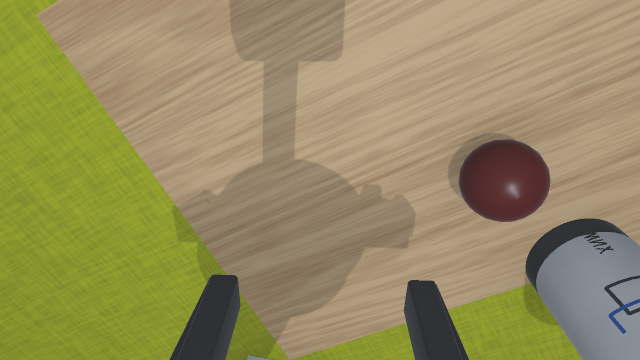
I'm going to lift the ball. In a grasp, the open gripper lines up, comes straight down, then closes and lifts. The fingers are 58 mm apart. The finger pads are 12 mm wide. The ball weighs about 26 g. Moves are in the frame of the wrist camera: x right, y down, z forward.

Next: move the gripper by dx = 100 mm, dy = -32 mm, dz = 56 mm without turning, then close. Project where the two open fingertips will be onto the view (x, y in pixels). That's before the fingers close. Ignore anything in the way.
(465, 194) and (584, 197)

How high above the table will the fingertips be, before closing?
39 mm

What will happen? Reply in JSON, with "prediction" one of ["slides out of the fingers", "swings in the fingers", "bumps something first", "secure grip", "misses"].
{"prediction": "slides out of the fingers"}
